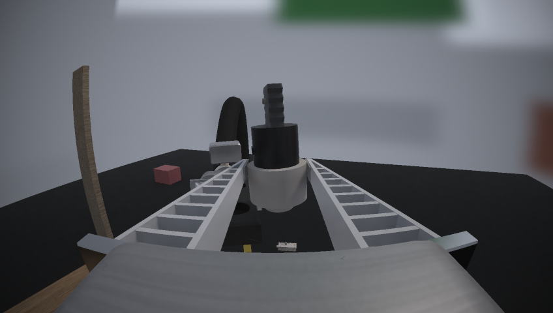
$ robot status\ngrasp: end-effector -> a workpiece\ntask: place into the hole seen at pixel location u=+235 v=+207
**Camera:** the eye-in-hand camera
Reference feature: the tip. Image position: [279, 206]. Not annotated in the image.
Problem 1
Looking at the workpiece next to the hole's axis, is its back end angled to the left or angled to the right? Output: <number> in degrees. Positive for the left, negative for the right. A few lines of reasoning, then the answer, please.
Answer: Tip at [279, 206]
50 mm back along its center line: [274, 130]
If it were straight, that would be at [279, 130]
The difference has a component of 4.3 px to the left
At about 1.65 px/mm, that's 4.3 / 1.65 = 2.6 mm
Its back end leans asin(2.6 / 50) = 3° that way, so its tip points to the right
Answer: +3

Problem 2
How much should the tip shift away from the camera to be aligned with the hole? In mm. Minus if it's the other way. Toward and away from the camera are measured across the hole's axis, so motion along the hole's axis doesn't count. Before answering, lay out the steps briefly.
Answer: Tip at [279, 206], hole at [235, 207]
Gap along the axis ≈ 3.7 mm
Pushed straight in, it lands at [279, 211]
Its miss has a component of 5.1 px nearer to the camera
Scale that way ≈ 0.65 px/mm
Offset = 5.1 / 0.65 = 7.8 mm
Answer: +7.8
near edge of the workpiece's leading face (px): [280, 212]
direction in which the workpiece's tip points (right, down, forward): [0.06, 0.97, 0.21]
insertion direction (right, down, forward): [0.01, 0.97, 0.23]
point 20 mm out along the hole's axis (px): [233, 180]
